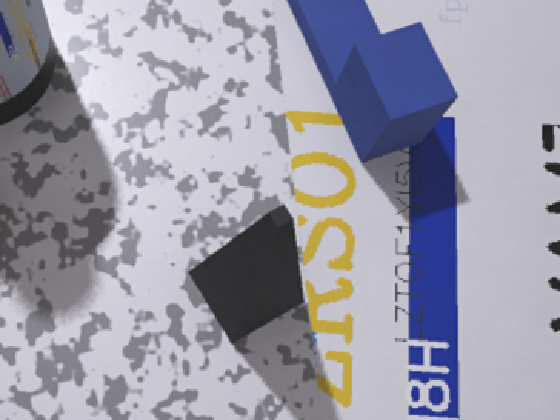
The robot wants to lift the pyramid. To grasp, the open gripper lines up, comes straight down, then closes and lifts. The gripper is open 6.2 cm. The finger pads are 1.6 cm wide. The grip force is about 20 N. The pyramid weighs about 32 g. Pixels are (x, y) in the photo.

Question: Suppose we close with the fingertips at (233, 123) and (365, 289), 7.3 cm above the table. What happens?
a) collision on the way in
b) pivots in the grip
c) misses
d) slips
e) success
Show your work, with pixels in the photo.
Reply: Way in: clear.
The fingers overlap it by 0.8 cm from their tips.
Width at the pads: 0.7 cm
Once gripped, the pads press on it about 10° from head-on.
Weight: about 32 g
Center of mass: (253, 271), 0.3 cm horizontally from the middle of where it's gripped
The pads can hold that.
Answer: e
